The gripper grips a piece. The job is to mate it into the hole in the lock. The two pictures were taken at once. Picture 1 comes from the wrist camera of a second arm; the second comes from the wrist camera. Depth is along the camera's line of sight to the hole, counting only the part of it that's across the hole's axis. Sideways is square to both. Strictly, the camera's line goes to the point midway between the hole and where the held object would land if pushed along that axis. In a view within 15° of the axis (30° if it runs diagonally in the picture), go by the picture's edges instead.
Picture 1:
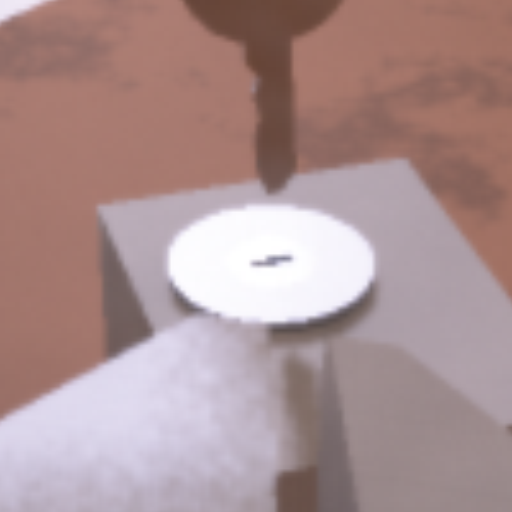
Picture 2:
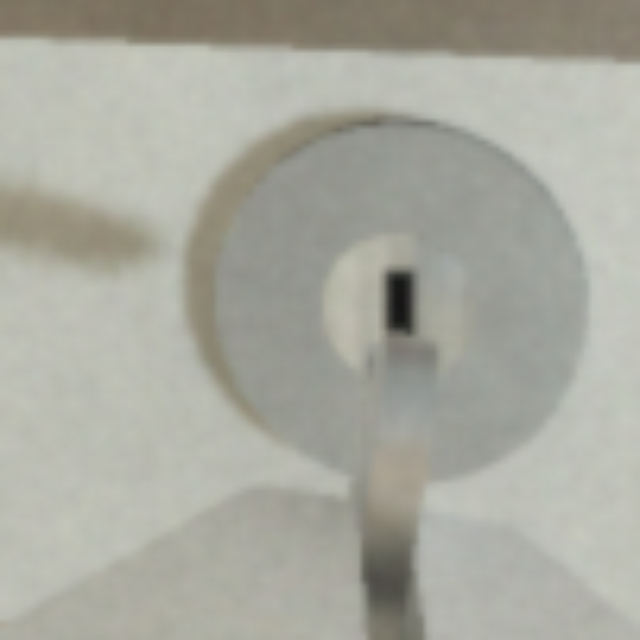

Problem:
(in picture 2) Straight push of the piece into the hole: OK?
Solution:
No. Tilt the piece's rear end 8° left and 3° away from the camera, pivoting on its tip. Twist it 9° counterclockwise, as seen from its rear end. Then guide it straight in.
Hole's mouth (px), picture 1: (271, 261)
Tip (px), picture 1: (273, 190)
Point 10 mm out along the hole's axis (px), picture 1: (272, 203)
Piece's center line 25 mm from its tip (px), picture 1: (266, 20)
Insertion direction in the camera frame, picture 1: [-0.02, 0.80, 0.59]
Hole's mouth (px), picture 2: (398, 309)
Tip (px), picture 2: (377, 358)
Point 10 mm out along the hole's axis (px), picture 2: (381, 348)
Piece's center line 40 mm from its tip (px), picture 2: (377, 565)
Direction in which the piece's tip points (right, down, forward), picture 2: [0.00, -0.38, 0.93]
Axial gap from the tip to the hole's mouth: 12 mm
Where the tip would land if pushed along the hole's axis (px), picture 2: (398, 310)
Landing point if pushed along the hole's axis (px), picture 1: (272, 261)

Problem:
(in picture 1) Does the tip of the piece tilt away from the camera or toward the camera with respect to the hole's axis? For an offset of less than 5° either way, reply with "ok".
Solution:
Toward

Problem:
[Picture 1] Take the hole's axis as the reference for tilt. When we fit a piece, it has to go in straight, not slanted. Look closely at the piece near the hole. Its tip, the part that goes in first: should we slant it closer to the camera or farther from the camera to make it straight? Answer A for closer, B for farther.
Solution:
B
